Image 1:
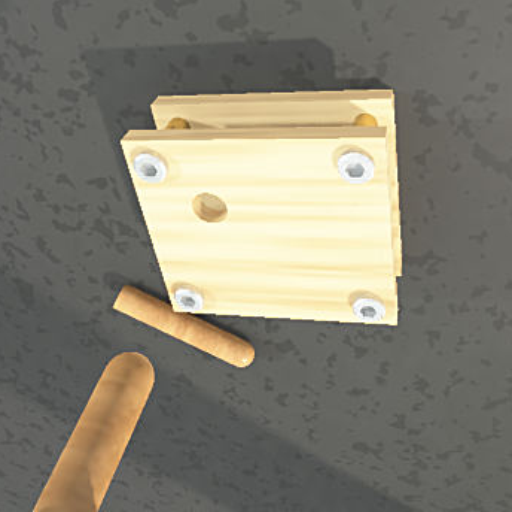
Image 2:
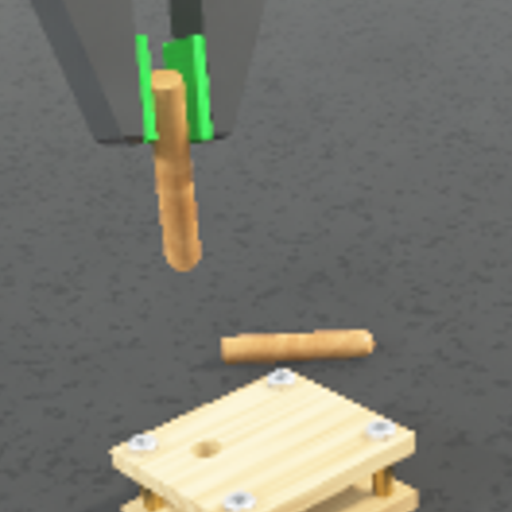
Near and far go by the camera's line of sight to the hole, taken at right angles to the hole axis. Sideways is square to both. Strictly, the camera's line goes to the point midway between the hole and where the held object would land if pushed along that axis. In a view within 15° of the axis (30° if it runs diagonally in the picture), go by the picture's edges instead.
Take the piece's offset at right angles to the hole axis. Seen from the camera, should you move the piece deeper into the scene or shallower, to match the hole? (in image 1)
Deeper

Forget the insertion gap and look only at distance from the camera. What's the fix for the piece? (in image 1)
Move it away from the camera.

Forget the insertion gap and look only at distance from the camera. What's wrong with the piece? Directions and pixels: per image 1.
Too close to the camera.

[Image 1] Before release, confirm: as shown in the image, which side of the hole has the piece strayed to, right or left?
Right

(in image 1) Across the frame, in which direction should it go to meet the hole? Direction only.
left

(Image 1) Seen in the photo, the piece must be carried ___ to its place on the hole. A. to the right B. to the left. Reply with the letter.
B

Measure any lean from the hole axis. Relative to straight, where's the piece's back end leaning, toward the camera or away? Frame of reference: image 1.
It's leaning away from the camera.
